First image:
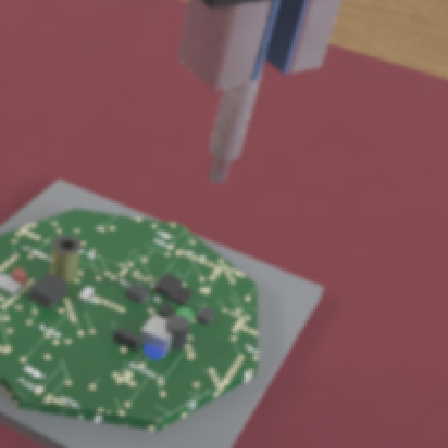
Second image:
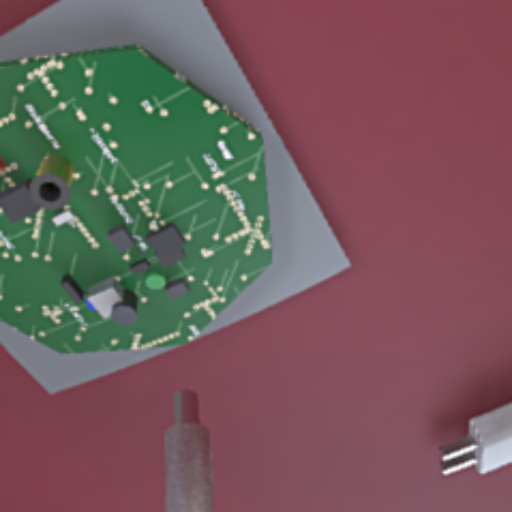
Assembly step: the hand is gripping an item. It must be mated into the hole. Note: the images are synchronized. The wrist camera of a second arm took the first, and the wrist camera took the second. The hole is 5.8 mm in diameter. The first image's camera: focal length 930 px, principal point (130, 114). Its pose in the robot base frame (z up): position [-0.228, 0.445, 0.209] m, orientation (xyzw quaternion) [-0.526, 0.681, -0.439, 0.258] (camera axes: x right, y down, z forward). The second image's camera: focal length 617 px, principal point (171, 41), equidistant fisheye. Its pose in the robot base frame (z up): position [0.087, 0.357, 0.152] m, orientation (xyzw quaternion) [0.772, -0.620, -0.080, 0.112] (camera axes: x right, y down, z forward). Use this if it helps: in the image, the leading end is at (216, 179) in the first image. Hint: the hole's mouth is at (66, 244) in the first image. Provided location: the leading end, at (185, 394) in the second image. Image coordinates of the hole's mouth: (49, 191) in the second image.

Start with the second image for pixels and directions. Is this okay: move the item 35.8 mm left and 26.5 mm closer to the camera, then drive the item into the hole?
No. Swing the item's back end 5 deg closer to the camera, pivoting on its leading end. Then make that move, and slide it straight in.
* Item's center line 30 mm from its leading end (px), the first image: (238, 97)
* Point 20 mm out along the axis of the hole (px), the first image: (71, 194)
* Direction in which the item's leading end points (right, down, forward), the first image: [-0.15, 0.83, 0.54]
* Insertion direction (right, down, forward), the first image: [-0.11, 0.87, 0.48]
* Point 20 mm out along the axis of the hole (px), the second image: (35, 237)
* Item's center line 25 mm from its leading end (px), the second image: (189, 491)
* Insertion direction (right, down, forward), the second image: [-0.02, -0.27, 0.96]
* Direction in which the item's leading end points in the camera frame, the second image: [-0.02, -0.36, 0.93]
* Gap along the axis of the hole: 37.1 mm
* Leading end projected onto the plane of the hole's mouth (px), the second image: (180, 291)
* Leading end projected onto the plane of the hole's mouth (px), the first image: (199, 275)
